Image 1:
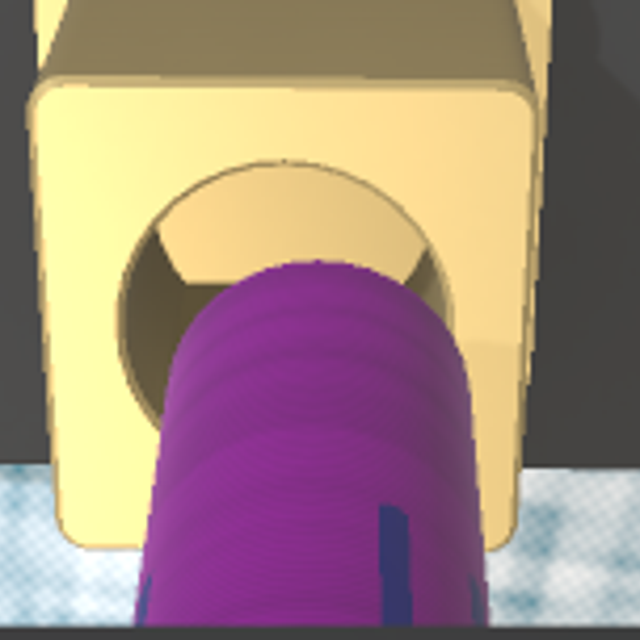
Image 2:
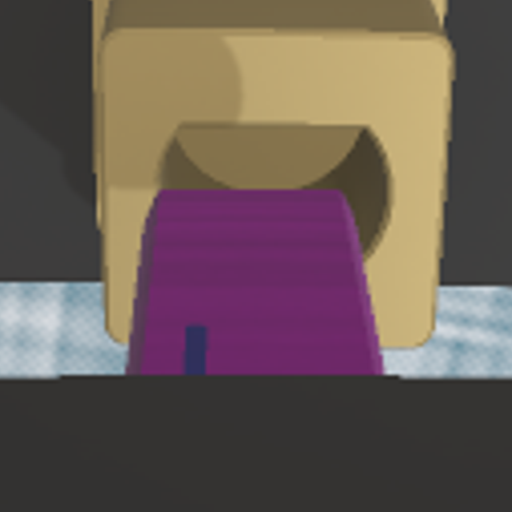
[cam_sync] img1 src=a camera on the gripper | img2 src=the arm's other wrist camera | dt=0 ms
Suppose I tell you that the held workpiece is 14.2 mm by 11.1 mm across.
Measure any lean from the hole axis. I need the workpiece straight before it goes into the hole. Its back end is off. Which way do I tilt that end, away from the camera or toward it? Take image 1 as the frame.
Toward the camera.
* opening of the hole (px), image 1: (285, 332)
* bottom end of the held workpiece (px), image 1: (319, 408)
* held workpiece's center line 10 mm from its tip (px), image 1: (316, 507)
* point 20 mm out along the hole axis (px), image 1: (275, 500)
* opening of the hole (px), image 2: (273, 195)
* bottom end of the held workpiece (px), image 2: (249, 247)
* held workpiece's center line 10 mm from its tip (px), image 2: (252, 305)
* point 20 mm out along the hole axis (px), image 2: (281, 315)
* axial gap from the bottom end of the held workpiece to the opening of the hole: 9.6 mm
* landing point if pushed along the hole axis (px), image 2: (248, 194)
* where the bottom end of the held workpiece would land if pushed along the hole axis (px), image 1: (321, 333)
